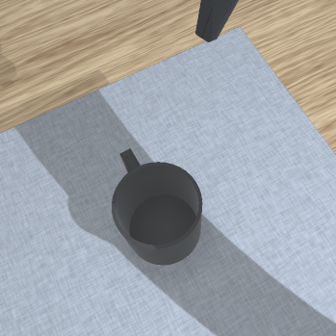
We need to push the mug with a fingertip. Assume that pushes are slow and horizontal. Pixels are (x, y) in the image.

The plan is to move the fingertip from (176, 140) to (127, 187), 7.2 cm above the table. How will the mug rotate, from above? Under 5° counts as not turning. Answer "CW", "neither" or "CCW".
CCW
